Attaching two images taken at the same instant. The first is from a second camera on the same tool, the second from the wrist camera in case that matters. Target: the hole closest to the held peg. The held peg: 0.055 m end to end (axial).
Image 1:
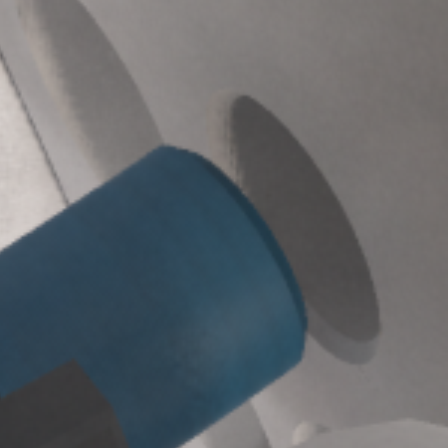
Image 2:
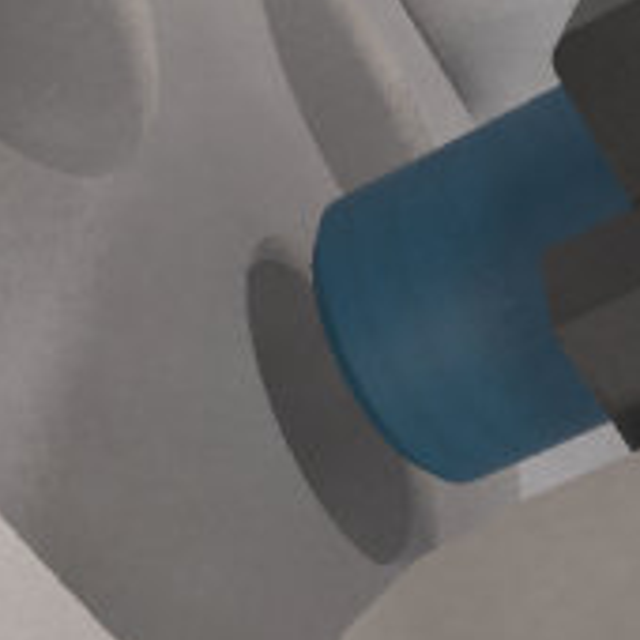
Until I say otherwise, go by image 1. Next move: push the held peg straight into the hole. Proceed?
Not yet. Swing the held peg's tail end 4° toward the top of the picture, pivoting on its leading end. Shift the held peg 1.2 mm toward the bottom of the picture and 4.3 mm nearer to the camera. Then guide it straight in.
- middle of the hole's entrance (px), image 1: [289, 228]
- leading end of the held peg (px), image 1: [239, 247]
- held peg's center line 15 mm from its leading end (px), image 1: [136, 318]
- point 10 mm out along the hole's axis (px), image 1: [218, 272]
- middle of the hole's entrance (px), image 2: [347, 403]
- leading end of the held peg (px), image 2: [389, 347]
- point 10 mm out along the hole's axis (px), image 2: [441, 363]
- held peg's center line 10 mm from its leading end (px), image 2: [479, 305]
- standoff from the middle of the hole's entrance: 5.1 mm
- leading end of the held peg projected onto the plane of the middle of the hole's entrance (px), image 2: [343, 367]
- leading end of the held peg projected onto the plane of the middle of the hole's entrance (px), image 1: [274, 226]

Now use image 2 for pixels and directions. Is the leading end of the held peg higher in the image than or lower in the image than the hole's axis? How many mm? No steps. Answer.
3.4 mm higher

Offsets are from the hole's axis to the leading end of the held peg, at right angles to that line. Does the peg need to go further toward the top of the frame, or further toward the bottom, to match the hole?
Further toward the bottom
